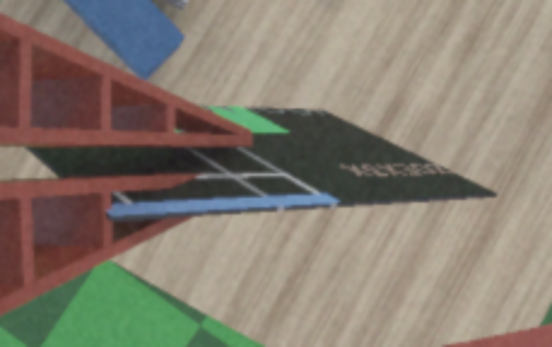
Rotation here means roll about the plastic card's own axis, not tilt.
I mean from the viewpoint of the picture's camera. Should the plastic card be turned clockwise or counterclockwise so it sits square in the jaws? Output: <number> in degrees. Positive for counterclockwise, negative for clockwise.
20
